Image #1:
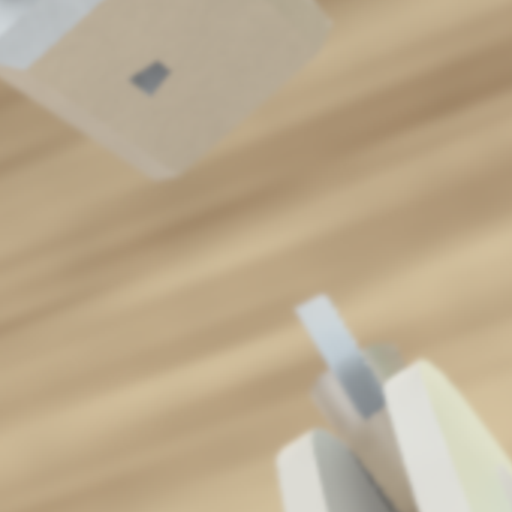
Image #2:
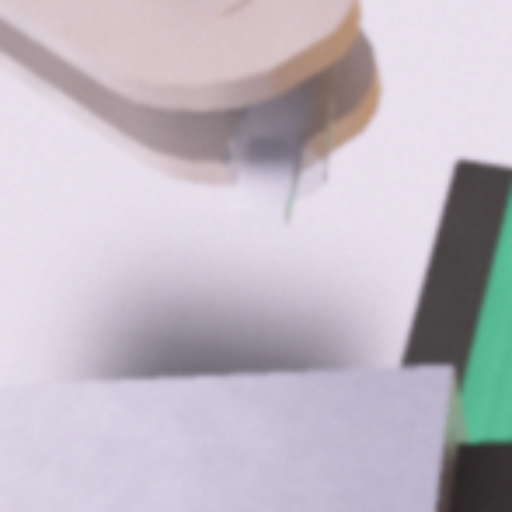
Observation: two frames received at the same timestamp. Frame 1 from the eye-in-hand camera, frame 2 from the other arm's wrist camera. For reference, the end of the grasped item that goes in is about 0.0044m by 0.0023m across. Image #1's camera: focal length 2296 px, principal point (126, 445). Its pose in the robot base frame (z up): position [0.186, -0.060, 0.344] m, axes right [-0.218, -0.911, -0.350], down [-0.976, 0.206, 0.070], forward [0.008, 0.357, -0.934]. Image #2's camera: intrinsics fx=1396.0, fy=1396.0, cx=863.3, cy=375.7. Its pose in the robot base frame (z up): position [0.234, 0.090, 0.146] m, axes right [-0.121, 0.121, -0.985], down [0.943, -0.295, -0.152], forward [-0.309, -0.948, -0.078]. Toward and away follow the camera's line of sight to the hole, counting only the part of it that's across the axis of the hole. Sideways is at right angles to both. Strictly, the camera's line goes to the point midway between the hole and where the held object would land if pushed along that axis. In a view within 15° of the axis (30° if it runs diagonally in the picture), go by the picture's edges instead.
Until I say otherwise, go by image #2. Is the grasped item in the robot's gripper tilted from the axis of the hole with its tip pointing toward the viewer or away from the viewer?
Away

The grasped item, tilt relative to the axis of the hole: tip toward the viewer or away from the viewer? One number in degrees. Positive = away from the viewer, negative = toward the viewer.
7

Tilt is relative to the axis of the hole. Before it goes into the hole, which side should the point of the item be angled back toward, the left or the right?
It should be angled back toward the left.

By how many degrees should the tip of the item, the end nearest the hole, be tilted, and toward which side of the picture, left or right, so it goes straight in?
2° to the left

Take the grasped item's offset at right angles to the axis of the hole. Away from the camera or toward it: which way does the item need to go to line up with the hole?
away

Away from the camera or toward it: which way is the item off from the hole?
toward

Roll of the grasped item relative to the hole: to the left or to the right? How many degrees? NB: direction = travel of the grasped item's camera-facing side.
6 degrees left

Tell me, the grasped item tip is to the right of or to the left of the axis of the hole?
Right

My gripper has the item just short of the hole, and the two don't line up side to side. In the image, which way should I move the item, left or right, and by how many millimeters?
Left, 1 mm

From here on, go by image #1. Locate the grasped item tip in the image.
(314, 306)

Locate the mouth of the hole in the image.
(151, 77)

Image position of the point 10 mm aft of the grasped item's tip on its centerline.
(384, 423)

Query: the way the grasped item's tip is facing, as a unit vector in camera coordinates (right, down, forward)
[-0.47, -0.84, 0.29]

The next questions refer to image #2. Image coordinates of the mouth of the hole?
(190, 430)

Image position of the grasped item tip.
(264, 219)

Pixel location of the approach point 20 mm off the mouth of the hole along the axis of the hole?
(245, 242)

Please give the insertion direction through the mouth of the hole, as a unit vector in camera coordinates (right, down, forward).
[0.12, 0.71, -0.70]

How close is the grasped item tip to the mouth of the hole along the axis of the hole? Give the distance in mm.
21 mm

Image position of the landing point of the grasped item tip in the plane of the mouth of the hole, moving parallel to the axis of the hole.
(208, 417)

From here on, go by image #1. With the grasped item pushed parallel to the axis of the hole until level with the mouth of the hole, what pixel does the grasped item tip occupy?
(147, 93)

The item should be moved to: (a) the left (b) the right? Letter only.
b

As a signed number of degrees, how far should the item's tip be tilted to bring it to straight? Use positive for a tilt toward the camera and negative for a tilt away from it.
-2°

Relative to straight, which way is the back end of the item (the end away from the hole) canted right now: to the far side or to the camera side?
Far side
